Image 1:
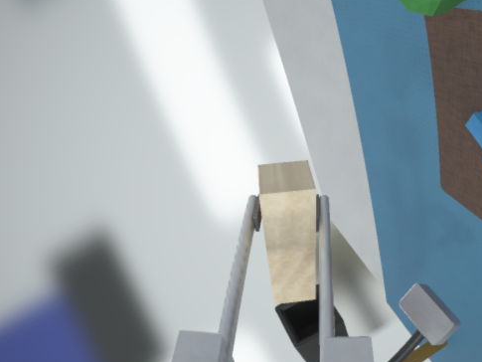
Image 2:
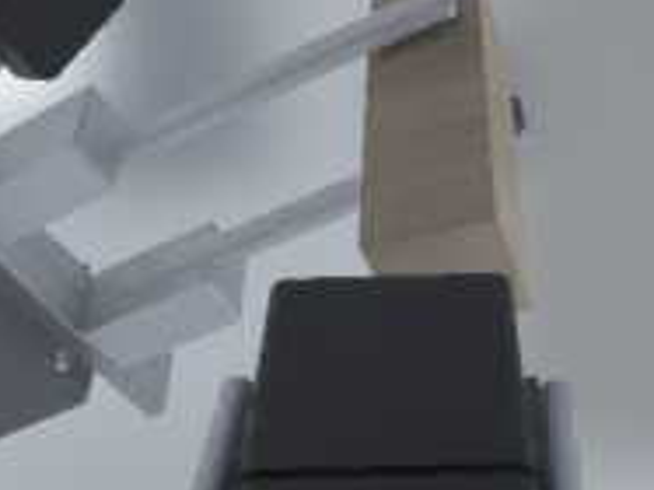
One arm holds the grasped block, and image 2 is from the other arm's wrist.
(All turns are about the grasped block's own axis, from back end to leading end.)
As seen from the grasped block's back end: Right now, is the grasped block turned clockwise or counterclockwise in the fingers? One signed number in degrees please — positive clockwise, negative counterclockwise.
-10
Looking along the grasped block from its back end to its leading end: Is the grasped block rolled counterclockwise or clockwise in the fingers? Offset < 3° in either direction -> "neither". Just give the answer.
counterclockwise
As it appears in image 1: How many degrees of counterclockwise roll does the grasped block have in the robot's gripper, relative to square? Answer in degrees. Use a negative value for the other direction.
10
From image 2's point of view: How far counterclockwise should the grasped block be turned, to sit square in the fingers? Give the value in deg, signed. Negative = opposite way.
10
